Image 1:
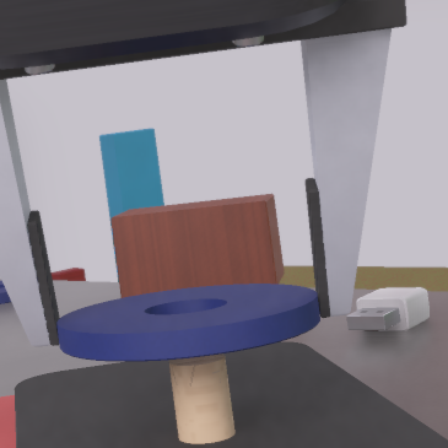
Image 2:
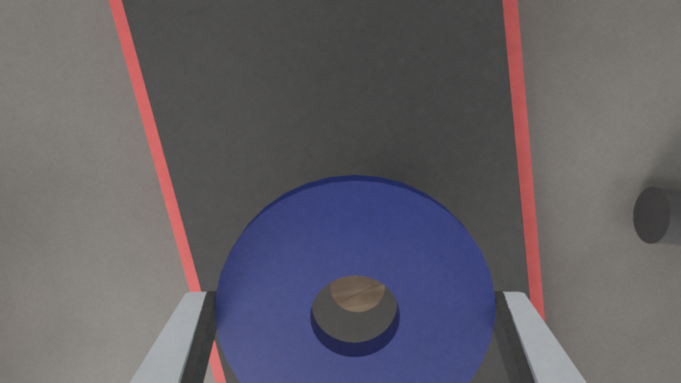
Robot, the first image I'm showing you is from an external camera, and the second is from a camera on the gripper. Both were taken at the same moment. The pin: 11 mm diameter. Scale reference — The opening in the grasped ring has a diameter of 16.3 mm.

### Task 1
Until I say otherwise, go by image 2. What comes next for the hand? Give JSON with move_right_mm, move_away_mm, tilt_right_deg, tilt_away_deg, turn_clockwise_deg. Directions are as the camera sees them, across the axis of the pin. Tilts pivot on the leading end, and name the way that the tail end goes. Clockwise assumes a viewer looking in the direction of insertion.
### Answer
{"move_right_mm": 0.8, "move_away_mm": -0.9, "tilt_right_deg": 0, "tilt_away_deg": 0, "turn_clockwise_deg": 0}
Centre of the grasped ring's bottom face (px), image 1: (188, 332)
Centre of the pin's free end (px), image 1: (196, 359)
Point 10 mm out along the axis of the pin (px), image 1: (190, 308)
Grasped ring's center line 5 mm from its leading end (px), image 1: (185, 306)
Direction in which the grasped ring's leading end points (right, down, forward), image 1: [0.12, 0.99, -0.03]
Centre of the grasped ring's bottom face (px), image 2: (354, 304)
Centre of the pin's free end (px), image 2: (357, 287)
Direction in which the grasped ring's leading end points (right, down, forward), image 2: [0.00, -0.24, 0.97]
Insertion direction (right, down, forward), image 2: [0.01, -0.25, 0.97]
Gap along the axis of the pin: 5.5 mm
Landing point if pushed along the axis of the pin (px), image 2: (353, 291)
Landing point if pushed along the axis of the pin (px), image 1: (192, 360)
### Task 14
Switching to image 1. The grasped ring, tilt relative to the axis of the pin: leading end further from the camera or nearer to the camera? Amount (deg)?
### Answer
0°
